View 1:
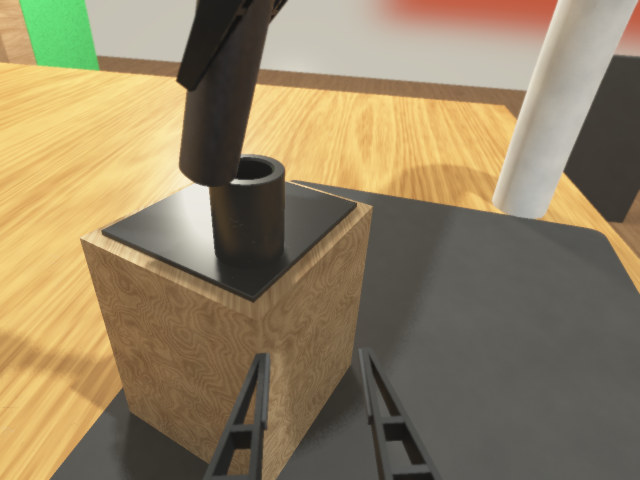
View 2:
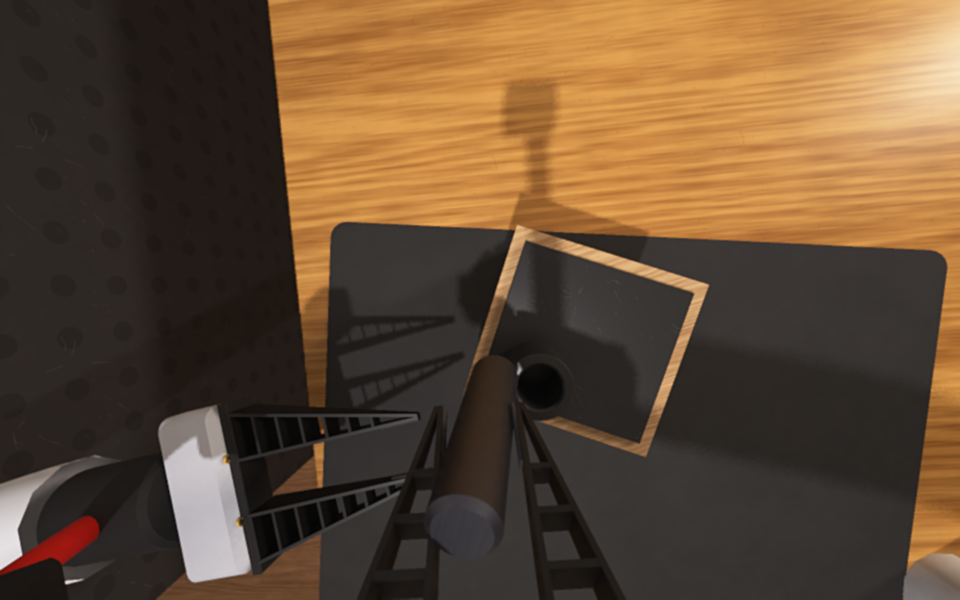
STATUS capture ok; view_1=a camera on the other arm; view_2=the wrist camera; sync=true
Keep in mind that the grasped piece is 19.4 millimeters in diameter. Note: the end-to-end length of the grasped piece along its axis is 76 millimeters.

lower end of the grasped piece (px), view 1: x=207, y=173
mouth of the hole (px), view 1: x=246, y=168
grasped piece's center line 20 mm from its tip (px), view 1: x=215, y=120
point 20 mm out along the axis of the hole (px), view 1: x=244, y=116
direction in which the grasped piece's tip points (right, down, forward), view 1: [-0.29, 0.73, 0.63]
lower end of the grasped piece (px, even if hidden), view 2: x=495, y=373
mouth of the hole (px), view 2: x=540, y=387
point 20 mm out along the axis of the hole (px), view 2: x=545, y=402
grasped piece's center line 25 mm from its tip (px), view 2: x=488, y=407
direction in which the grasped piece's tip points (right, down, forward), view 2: [0.14, -0.32, 0.94]
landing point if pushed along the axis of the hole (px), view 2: x=495, y=371
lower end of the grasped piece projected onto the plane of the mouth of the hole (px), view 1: x=208, y=186

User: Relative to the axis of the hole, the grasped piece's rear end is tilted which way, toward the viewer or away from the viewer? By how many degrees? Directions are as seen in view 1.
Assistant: 10° toward

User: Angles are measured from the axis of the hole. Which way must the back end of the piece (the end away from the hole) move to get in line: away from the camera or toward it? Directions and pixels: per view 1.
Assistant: Away from the camera

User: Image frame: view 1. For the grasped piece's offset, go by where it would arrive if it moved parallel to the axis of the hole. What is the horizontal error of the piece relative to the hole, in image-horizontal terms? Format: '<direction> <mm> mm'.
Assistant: left 14.0 mm

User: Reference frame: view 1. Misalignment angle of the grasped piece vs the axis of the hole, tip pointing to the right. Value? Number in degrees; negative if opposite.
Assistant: -12

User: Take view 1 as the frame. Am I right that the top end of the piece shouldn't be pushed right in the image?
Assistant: Yes

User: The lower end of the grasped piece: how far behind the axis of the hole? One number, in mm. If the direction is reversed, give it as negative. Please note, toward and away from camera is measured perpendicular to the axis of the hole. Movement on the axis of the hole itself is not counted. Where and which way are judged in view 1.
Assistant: -15.1

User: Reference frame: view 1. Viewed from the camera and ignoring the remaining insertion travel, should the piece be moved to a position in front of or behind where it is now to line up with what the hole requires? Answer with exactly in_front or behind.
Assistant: behind

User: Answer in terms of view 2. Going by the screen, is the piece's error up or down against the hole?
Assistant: The error is up on the screen.

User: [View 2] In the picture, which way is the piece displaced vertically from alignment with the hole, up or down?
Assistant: Up

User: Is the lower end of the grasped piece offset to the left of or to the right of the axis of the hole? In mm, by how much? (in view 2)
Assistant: 19.3 mm left

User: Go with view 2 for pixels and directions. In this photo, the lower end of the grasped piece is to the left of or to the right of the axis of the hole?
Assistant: left
